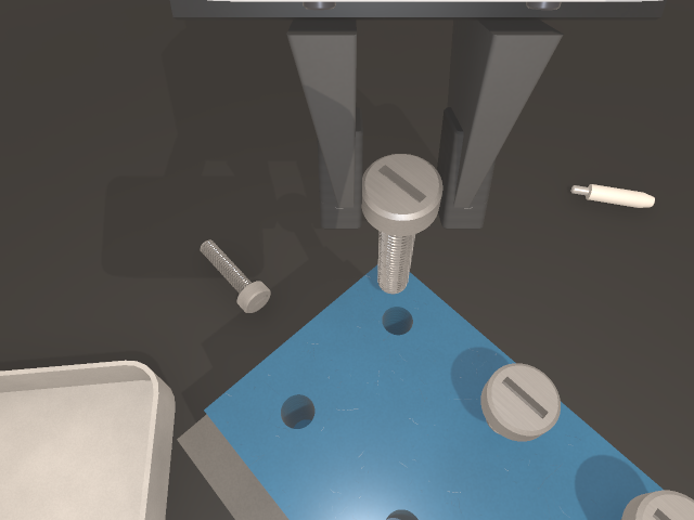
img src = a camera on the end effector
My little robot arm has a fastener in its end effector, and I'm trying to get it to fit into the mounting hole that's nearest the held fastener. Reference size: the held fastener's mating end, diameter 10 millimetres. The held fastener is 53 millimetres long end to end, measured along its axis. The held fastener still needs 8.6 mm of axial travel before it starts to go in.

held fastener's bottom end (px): [392, 280]
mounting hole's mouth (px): [397, 320]
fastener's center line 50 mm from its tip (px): [401, 191]
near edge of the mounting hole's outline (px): [395, 334]
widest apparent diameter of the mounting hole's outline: 31 px
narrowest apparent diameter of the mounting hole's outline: 28 px
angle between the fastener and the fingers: 27 degrees
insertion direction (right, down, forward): [0.01, 0.52, 0.86]
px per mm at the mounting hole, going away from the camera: 2.8
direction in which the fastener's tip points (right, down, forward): [0.04, 0.46, 0.89]
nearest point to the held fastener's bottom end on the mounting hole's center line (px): [399, 309]
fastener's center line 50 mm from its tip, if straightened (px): [407, 180]
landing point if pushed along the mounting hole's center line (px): [390, 292]
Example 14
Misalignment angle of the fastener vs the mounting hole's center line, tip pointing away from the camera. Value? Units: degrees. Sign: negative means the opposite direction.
4
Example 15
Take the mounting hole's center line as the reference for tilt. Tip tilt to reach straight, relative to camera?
4° toward the camera.
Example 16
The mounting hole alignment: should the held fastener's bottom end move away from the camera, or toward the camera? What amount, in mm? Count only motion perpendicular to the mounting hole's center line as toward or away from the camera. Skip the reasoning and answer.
toward, 10 mm
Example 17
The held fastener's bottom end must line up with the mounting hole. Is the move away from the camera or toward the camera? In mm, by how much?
toward, 10 mm
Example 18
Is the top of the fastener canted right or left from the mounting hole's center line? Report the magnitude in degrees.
left, 1 degree
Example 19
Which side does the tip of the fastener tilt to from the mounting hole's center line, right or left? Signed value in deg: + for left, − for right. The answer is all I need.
-1
